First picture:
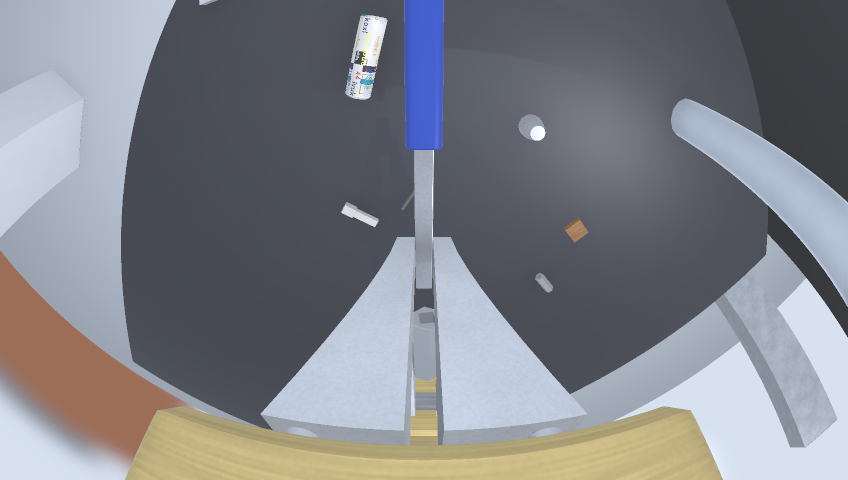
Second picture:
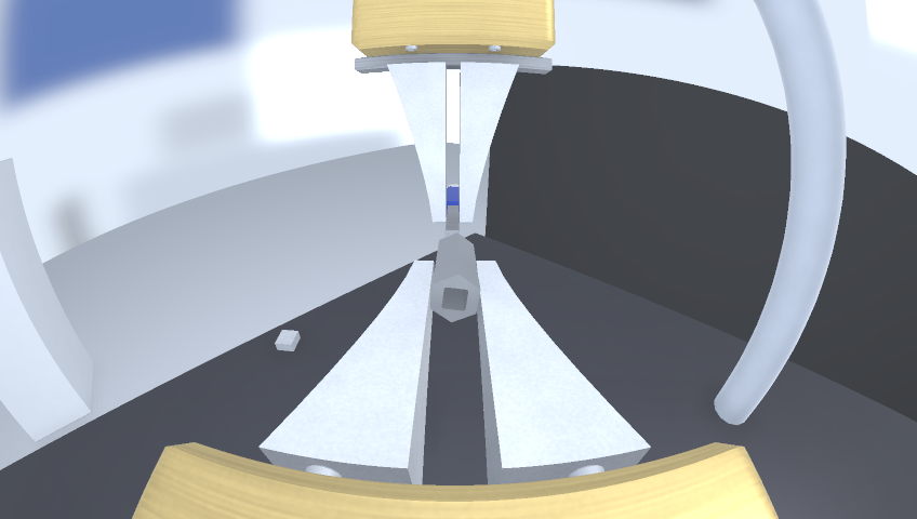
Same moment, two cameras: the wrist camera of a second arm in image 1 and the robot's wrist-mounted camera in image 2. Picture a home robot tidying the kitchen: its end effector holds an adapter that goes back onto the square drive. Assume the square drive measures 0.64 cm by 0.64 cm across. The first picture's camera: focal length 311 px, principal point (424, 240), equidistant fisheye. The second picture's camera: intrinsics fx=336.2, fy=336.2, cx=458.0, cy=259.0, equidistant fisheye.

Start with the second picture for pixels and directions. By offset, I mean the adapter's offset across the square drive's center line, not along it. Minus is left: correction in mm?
-1.2 mm
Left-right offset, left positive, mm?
-1.2 mm
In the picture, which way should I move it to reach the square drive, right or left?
left
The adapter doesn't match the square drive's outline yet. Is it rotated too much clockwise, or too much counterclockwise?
It's rotated too much clockwise.
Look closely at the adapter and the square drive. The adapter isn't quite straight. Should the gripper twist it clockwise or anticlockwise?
anticlockwise
